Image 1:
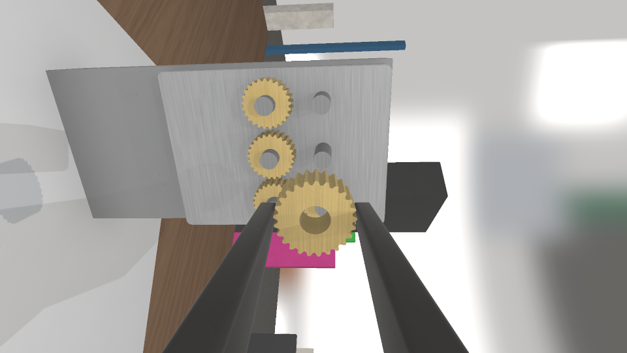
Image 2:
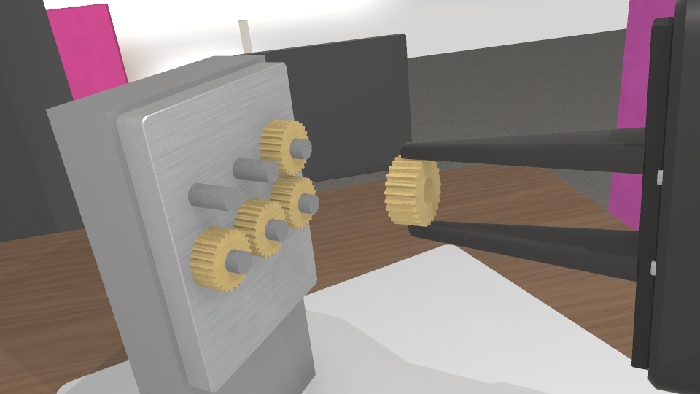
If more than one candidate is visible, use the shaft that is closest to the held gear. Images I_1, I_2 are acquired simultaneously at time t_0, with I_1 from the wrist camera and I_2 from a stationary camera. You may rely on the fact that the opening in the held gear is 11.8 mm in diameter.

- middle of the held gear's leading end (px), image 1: [315, 204]
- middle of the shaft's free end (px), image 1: [322, 160]
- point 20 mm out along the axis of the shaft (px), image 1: [321, 171]
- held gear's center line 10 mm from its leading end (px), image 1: [315, 215]
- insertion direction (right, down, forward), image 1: [0.05, -0.36, 0.93]
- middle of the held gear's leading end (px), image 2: [399, 189]
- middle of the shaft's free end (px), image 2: [272, 172]
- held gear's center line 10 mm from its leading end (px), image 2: [419, 190]
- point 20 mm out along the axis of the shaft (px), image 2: [305, 175]
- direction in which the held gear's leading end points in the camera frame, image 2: [-0.87, -0.06, 0.49]
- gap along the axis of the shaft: 72.3 mm
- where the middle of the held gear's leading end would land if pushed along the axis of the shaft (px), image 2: [268, 176]
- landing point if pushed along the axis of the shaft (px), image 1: [321, 153]

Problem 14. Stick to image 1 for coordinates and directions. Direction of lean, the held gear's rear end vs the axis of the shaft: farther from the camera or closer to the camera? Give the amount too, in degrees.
closer, 2°

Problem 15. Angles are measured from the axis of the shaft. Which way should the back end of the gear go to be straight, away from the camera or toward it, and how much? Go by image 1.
Away from the camera, 2 degrees.

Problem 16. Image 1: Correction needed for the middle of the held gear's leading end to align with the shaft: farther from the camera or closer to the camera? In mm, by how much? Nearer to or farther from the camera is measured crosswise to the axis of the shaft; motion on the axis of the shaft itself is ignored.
farther, 4.4 mm

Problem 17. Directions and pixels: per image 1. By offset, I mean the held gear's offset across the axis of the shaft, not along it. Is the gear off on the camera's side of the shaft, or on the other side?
the camera's side

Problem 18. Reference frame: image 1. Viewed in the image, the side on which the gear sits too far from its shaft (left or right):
Left

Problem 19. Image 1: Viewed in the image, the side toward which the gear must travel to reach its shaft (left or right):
Right

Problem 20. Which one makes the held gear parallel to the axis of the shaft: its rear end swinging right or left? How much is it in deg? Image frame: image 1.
left, 3°

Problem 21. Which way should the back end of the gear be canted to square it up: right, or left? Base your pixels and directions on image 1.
It should be canted left.

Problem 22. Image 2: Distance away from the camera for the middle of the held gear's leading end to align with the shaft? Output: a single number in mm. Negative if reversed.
3.8
